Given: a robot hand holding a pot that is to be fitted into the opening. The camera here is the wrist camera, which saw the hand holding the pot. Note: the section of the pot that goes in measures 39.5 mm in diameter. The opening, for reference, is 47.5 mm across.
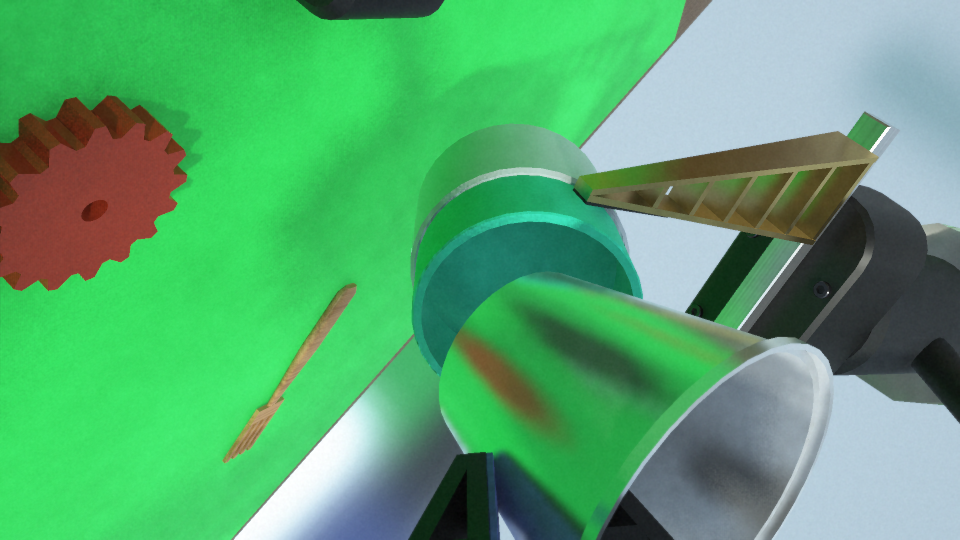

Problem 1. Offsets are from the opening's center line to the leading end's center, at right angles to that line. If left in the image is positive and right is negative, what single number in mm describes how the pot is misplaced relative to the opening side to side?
+2.8 mm
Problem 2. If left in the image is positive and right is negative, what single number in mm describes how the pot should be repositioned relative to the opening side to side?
-2.8 mm
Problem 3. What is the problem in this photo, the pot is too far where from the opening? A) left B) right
A
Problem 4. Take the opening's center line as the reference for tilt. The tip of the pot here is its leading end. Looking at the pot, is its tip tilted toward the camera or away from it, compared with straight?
toward
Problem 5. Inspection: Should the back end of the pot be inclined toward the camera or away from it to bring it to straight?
The back end should be inclined 6° toward the camera.
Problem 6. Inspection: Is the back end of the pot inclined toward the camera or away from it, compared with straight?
The back end is inclined 6° away from the camera.
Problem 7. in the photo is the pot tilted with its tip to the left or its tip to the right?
left
